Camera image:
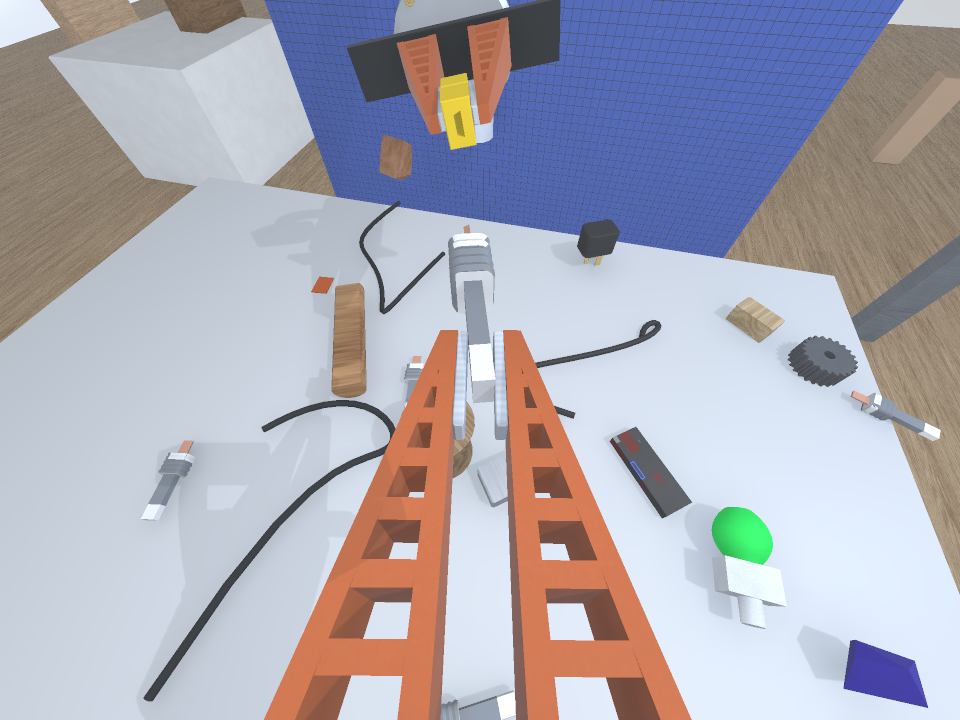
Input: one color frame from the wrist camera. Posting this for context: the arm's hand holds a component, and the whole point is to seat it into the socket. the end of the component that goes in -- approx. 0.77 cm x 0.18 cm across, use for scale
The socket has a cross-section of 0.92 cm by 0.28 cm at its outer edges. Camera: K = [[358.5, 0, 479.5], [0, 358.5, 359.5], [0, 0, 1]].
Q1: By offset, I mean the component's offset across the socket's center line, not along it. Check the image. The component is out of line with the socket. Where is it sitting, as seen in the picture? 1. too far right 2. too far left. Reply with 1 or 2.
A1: 1

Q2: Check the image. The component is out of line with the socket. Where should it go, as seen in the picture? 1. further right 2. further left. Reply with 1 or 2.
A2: 2

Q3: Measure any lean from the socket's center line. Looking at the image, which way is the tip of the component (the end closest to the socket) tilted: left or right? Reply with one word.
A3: left

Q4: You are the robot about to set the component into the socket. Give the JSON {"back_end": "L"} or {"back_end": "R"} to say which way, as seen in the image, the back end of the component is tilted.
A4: {"back_end": "R"}

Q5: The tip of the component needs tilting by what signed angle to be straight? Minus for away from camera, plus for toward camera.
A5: +1.7°

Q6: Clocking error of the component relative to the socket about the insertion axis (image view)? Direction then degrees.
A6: CW 9.1 deg

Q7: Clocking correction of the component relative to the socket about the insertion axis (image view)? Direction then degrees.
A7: CCW 9.1 deg

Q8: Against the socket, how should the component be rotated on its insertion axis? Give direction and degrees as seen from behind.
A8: Anticlockwise 9.1°

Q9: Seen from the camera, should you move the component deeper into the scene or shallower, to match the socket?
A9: Shallower

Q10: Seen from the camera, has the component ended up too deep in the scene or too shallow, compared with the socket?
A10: Too deep

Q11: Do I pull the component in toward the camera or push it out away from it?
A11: Pull it in toward the camera, 10.1 mm.
